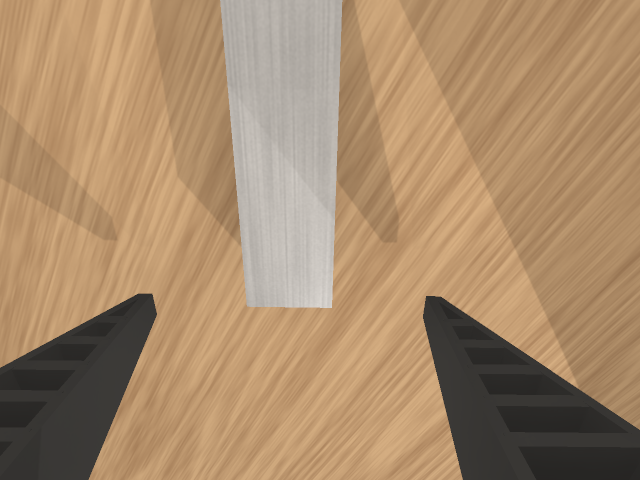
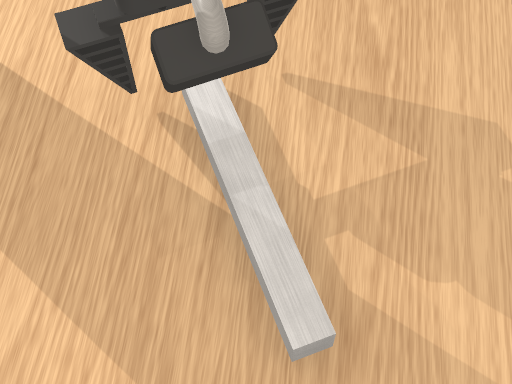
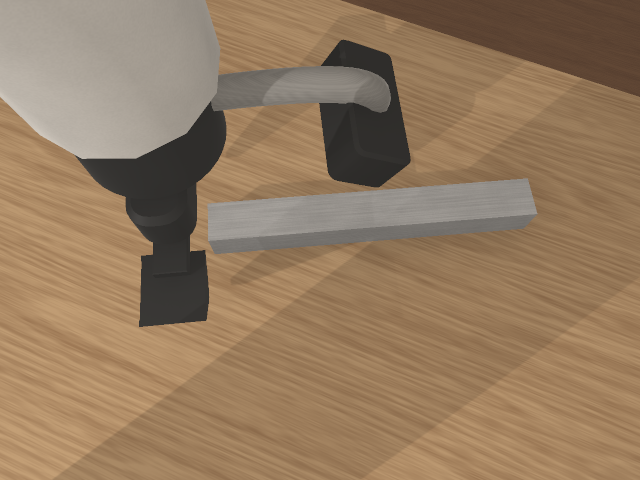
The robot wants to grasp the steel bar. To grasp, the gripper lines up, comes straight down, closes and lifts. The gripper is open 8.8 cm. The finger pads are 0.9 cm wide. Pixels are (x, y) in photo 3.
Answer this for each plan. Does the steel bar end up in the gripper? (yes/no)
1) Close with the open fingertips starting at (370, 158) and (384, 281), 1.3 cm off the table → yes
